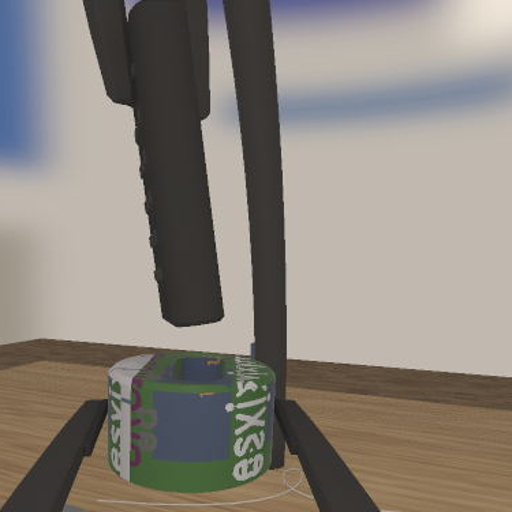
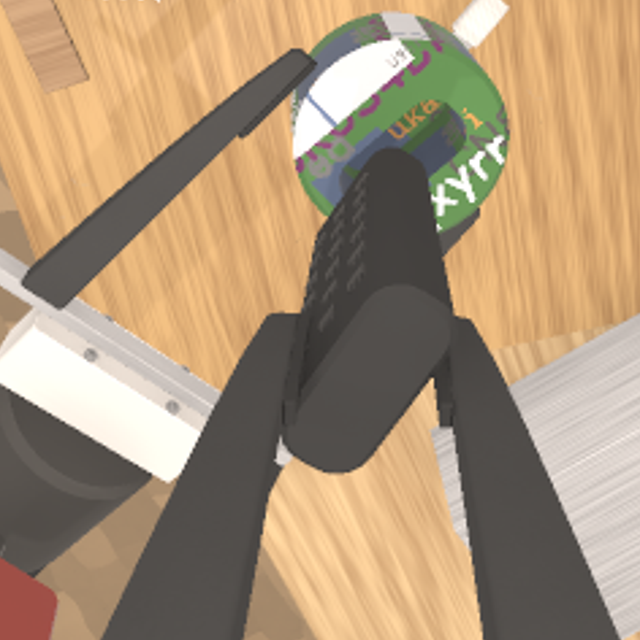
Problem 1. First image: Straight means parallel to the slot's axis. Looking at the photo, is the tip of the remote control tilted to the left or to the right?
To the right.

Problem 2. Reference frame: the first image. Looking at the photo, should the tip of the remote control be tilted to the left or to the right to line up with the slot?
To the left.

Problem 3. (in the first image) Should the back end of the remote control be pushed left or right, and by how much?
Right, 9°

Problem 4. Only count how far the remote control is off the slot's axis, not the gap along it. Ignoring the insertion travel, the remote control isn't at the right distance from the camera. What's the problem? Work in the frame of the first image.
It's too close to the camera.

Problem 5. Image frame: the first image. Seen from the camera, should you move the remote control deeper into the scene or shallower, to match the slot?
Deeper

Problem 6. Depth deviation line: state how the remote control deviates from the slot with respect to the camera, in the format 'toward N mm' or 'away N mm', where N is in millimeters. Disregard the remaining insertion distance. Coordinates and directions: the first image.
toward 12.9 mm

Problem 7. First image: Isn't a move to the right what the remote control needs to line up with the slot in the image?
Yes
